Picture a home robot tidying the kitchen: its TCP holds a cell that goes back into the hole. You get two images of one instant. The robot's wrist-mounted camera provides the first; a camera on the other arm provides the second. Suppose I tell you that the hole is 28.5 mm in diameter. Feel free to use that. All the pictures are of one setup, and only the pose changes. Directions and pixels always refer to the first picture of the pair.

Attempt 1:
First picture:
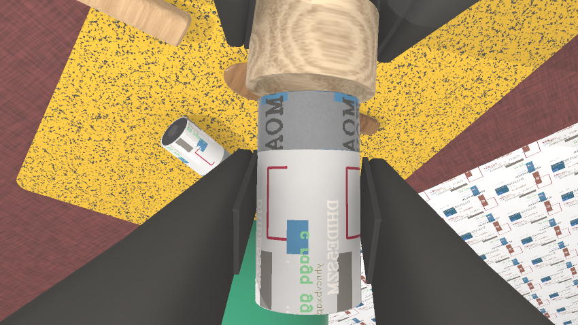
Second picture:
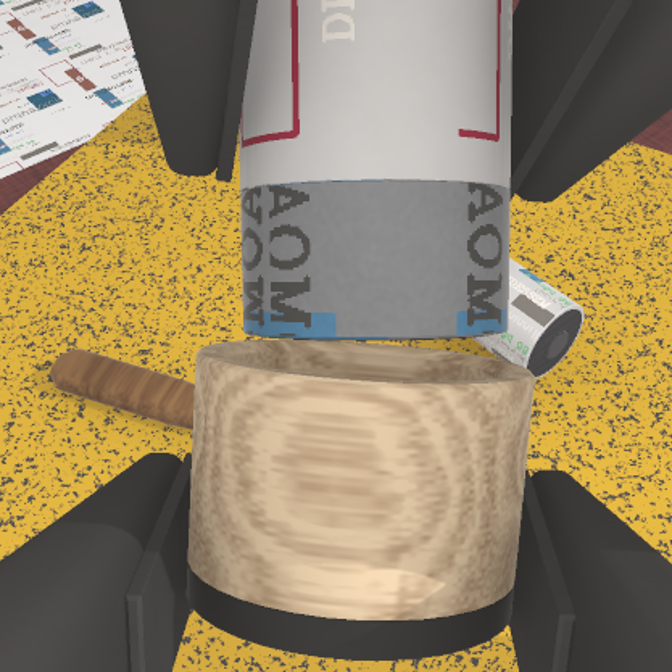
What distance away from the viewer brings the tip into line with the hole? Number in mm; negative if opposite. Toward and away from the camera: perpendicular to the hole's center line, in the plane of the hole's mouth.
3.0
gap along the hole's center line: 2.9 mm

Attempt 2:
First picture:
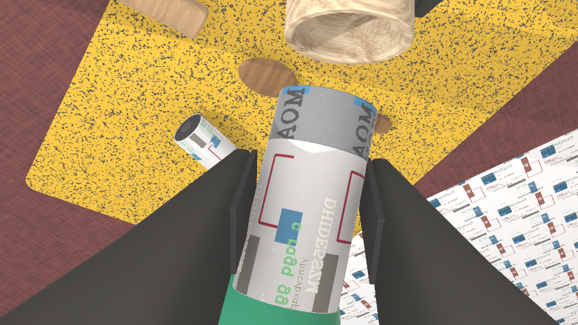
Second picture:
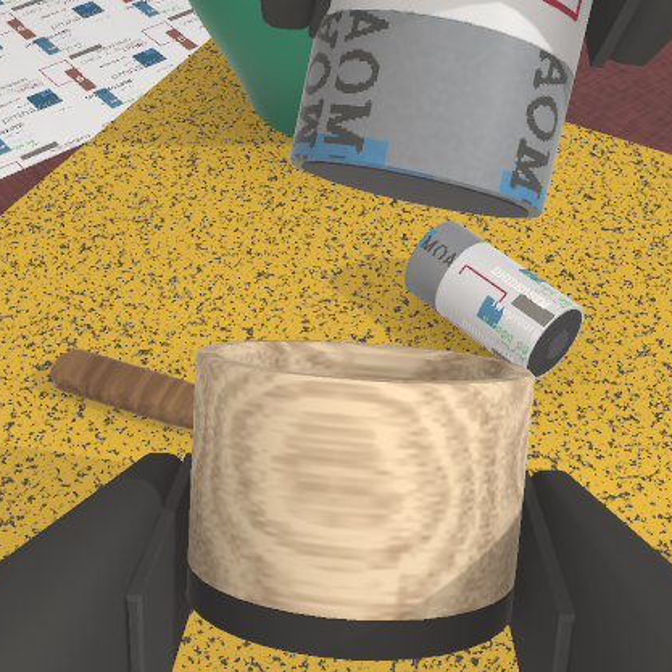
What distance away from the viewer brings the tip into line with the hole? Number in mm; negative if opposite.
-1.1
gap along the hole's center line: 17.0 mm

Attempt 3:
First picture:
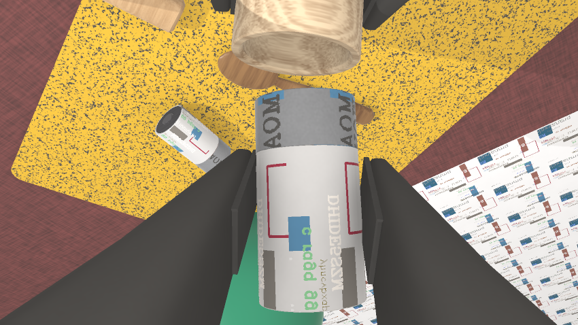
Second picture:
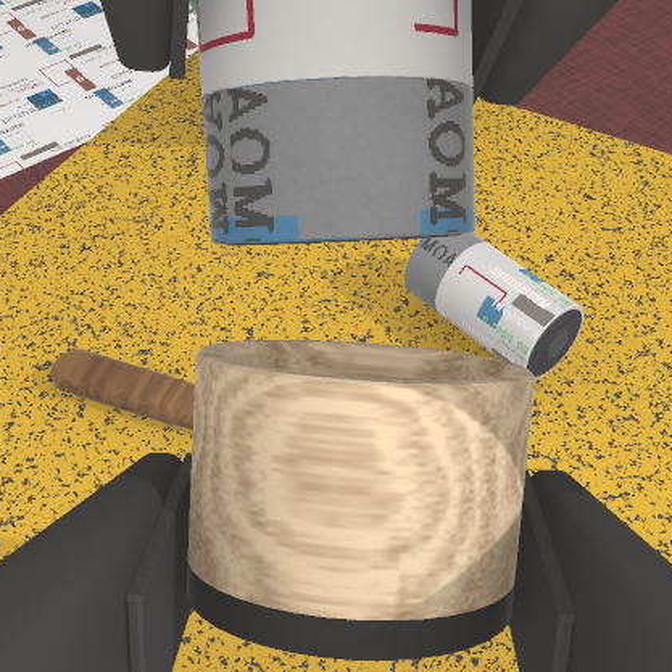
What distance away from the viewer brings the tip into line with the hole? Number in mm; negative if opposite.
0.6
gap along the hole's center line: 11.8 mm

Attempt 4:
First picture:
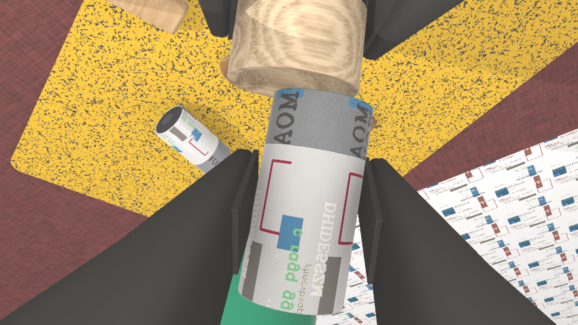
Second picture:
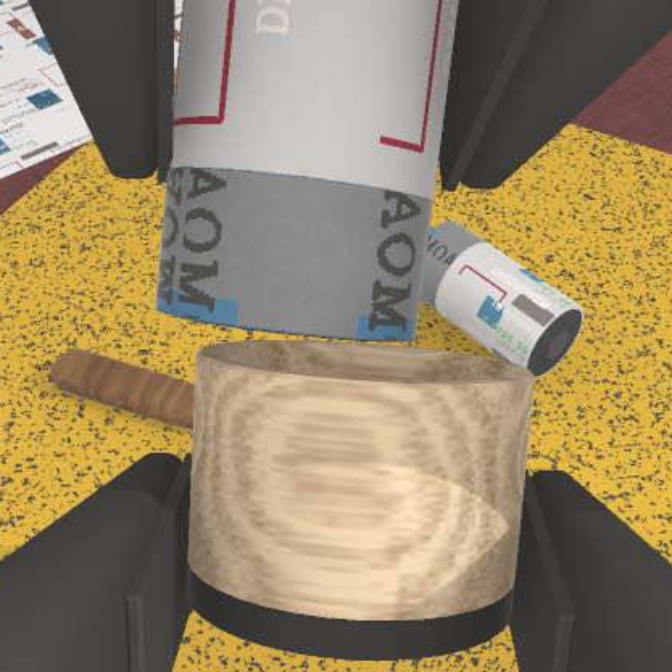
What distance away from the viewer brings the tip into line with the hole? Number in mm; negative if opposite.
0.3
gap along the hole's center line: 2.9 mm

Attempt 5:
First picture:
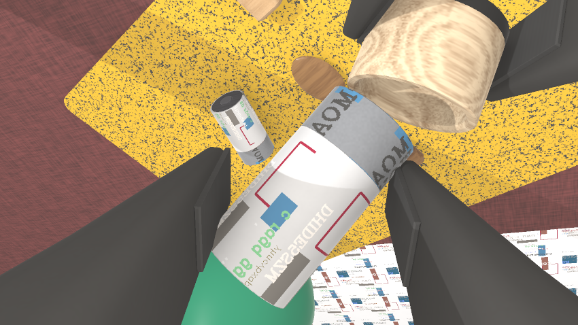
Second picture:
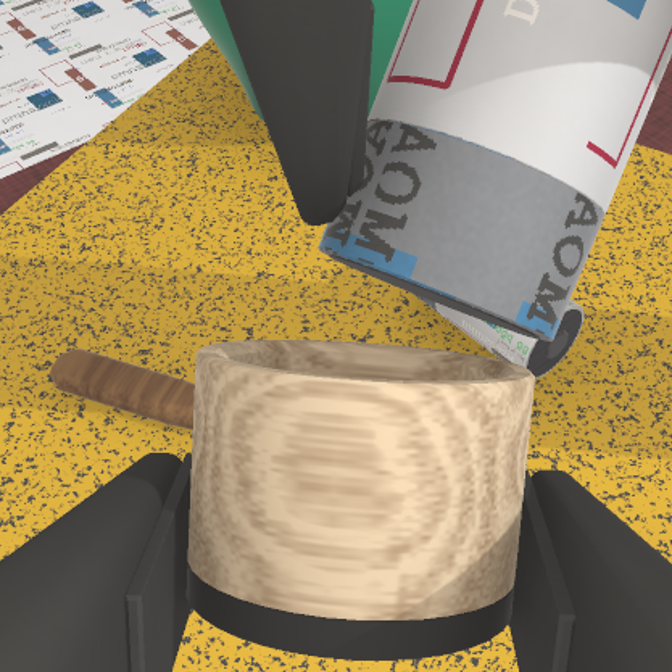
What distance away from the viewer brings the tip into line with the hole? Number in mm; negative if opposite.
-0.8
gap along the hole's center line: 6.5 mm
